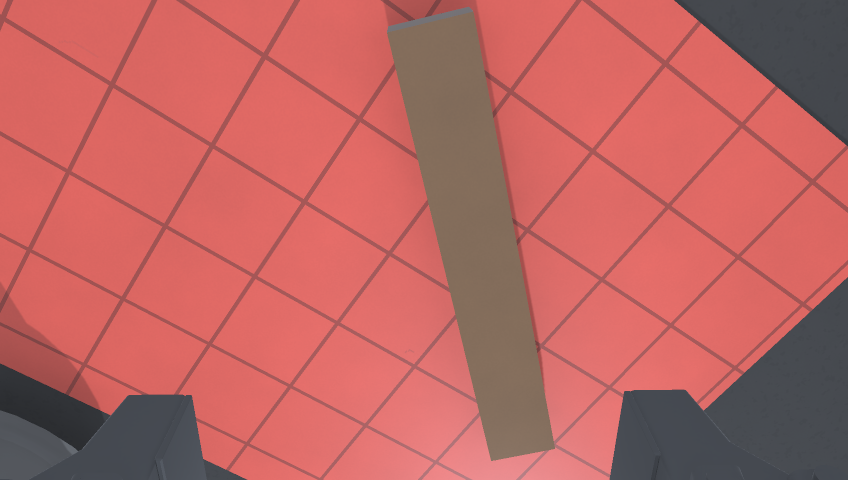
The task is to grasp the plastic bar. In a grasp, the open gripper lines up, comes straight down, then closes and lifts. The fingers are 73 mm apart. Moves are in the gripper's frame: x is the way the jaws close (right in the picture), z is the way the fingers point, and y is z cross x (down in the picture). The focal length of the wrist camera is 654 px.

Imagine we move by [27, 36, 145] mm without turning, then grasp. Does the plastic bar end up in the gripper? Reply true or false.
true

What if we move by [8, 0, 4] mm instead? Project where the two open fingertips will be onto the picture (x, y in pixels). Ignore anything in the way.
[249, 430] and [649, 426]
